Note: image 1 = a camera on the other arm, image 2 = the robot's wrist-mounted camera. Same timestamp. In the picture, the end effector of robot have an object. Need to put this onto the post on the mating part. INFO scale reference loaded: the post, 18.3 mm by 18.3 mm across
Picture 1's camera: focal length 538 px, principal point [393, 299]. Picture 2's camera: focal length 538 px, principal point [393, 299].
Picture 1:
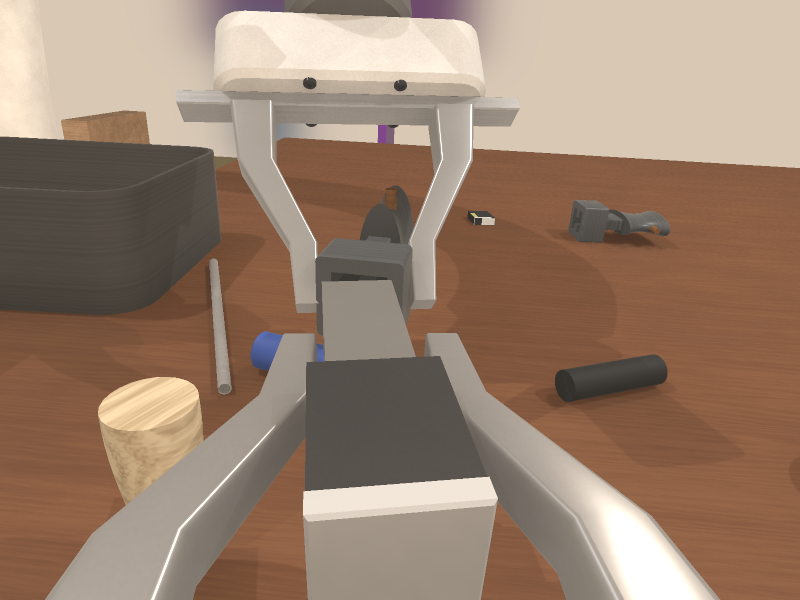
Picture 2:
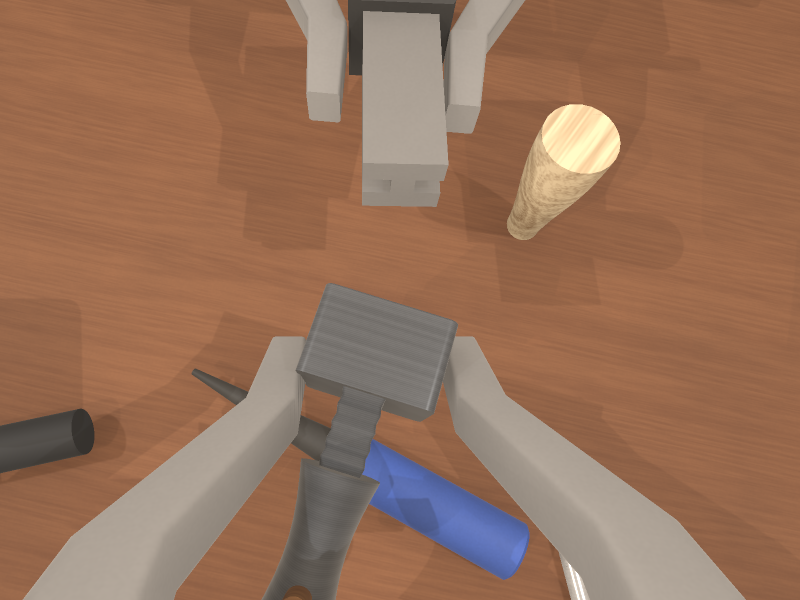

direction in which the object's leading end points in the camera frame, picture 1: [-0.17, 0.39, -0.90]
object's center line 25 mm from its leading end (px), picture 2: [356, 423]
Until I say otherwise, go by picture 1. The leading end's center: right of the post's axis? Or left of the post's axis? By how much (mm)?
1.1 mm right
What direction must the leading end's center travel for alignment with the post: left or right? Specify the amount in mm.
1.1 mm left
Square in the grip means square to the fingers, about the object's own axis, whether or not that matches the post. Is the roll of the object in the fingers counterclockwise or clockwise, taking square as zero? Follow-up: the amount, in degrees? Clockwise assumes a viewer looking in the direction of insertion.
0 deg
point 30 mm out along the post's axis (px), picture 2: [406, 310]
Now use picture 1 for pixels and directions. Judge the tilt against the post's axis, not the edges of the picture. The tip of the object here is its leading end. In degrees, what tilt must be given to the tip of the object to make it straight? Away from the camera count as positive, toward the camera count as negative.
+6°
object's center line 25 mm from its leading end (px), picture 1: [374, 274]
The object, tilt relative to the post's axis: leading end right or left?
left
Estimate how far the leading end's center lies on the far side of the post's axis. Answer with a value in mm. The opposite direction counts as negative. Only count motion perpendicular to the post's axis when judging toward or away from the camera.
11.7
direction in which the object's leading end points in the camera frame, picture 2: [0.29, -0.91, 0.29]
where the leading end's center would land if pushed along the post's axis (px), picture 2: [387, 210]
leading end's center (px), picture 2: [389, 318]
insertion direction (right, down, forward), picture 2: [-0.02, -0.94, 0.33]
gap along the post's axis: 28.2 mm
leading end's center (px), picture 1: [358, 301]
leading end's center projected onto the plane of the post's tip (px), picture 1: [366, 347]
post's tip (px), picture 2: [402, 186]
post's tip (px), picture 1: [356, 311]
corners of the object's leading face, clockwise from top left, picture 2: [325, 280], [460, 321], [440, 349], [332, 315]
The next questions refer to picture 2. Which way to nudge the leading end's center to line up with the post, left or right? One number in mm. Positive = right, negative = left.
3.8
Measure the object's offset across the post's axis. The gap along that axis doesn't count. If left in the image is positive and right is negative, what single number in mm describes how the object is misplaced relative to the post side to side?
+3.8 mm
